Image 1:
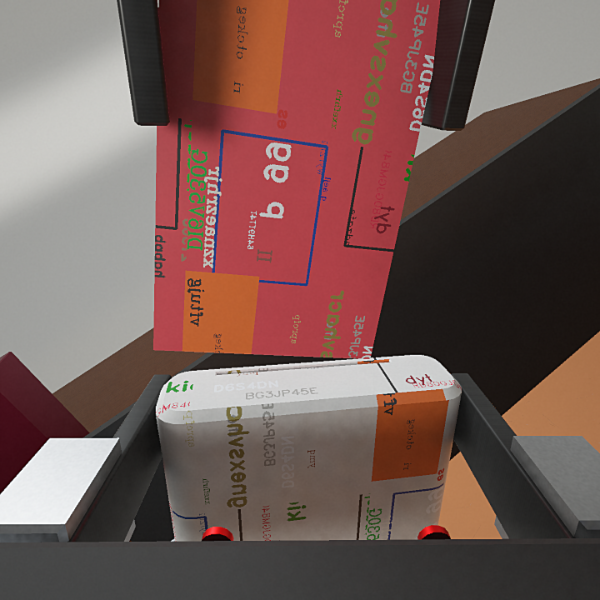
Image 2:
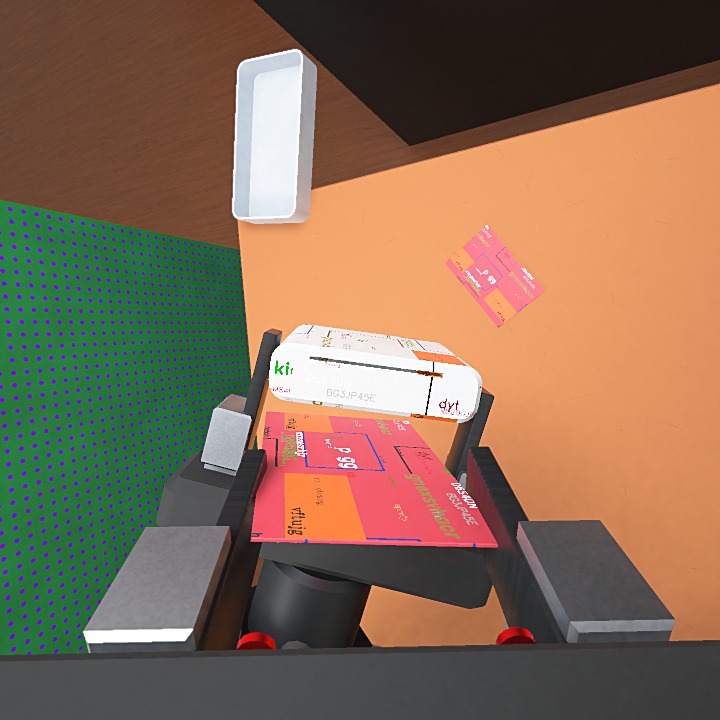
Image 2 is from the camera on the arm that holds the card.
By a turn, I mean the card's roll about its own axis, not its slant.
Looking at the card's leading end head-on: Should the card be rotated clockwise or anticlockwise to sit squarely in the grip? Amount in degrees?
clockwise, 7°
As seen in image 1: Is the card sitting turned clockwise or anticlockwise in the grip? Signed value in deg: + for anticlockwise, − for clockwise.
-7
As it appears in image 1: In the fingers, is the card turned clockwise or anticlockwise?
clockwise
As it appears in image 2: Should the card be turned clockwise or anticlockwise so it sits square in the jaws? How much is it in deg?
anticlockwise, 7°
